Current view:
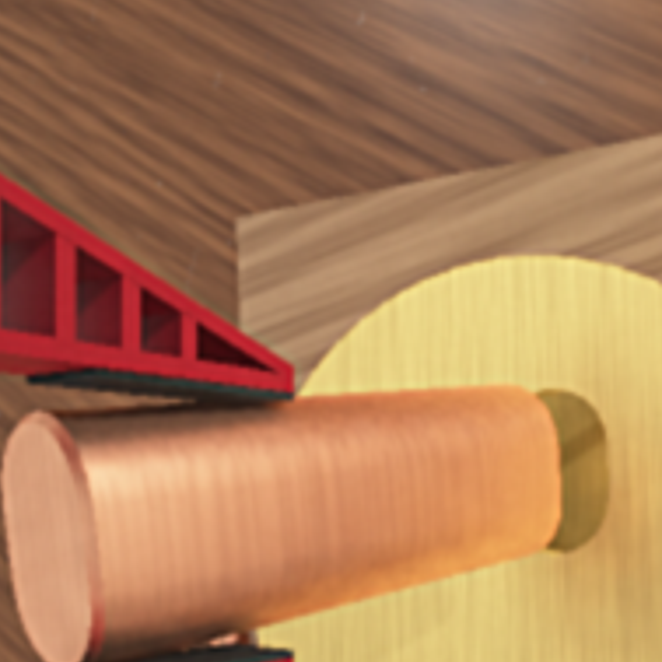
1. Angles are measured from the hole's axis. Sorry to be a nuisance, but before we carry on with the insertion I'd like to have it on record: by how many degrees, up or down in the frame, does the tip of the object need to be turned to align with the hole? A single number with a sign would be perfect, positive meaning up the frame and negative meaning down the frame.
-9°
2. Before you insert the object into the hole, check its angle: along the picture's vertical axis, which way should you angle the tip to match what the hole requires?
Down
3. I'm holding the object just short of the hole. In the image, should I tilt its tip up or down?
Down
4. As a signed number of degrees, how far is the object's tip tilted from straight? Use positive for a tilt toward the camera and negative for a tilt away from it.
+17°
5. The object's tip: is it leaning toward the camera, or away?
toward
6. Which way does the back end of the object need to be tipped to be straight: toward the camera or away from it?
The back end needs to be tipped toward the camera.
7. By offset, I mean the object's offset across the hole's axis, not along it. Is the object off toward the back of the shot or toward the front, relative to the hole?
Toward the back
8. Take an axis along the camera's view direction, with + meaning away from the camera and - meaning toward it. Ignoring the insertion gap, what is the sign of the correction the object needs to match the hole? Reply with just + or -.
-
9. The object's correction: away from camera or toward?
Toward the camera.
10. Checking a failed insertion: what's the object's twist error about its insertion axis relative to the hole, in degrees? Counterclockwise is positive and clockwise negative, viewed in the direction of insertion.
-2°
